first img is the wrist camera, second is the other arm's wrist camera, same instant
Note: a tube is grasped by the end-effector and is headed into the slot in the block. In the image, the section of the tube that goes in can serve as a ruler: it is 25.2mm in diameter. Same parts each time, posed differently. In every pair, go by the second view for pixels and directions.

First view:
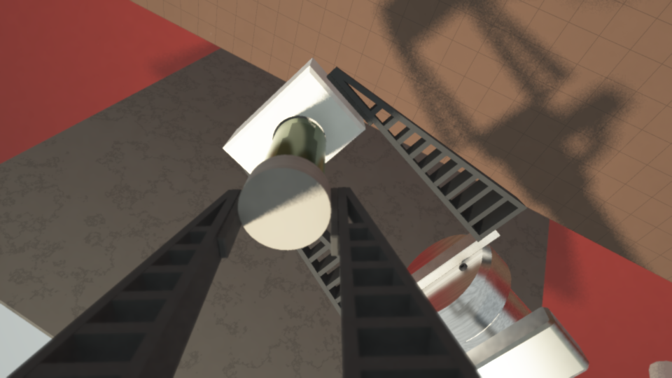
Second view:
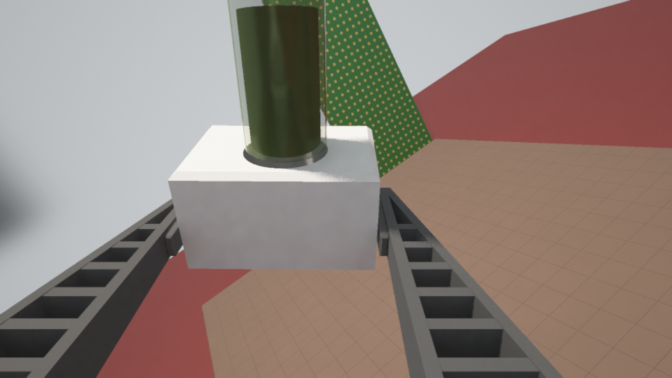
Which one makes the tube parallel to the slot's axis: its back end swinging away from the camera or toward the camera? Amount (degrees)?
0 degrees
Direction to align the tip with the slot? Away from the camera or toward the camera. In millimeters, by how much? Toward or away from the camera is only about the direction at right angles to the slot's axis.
away, 0.4 mm
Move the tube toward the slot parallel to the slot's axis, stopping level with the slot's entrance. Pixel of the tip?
[286, 150]
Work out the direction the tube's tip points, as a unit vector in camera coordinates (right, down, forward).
[0.00, 0.87, 0.49]

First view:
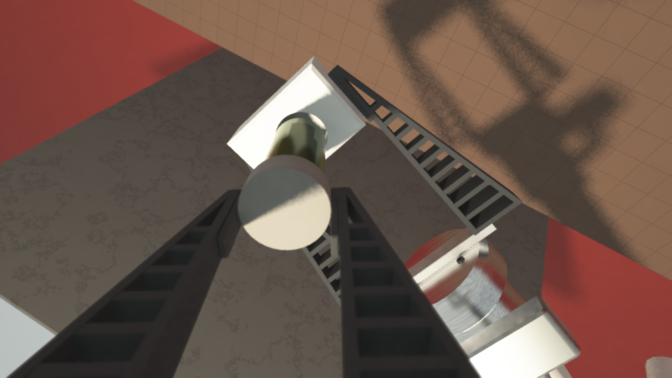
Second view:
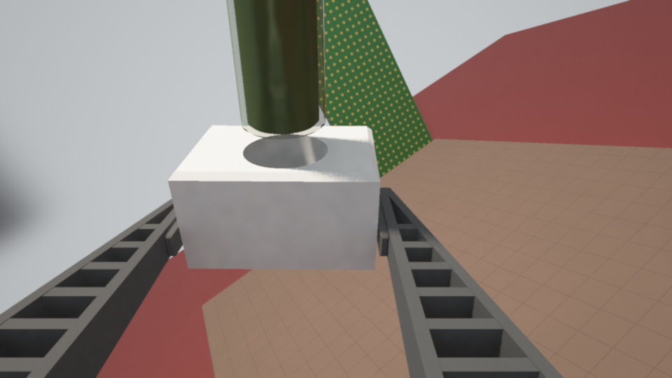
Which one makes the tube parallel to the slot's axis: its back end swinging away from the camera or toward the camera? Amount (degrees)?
0 degrees
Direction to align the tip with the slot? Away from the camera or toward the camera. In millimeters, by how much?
0.0 mm
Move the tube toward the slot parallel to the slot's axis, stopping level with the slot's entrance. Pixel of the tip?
[285, 149]
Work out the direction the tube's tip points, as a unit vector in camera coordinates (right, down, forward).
[0.00, 0.87, 0.49]

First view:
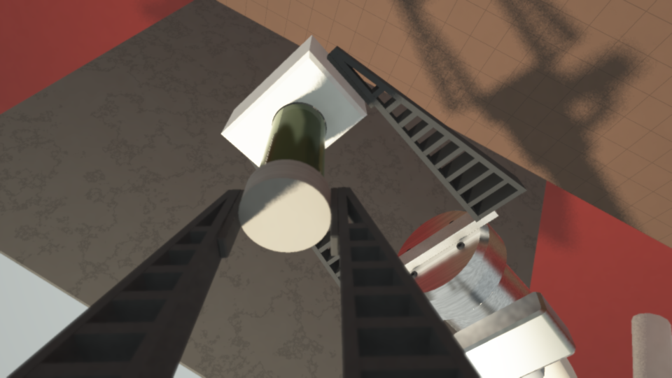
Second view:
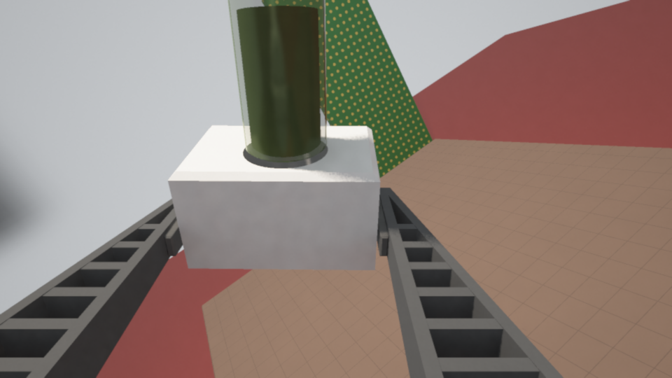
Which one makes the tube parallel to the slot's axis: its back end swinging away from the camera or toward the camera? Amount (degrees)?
0 degrees
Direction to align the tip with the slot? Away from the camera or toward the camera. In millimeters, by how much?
toward, 0.2 mm
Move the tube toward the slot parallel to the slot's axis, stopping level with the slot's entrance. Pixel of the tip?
[287, 149]
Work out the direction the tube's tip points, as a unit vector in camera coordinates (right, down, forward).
[0.00, 0.87, 0.49]
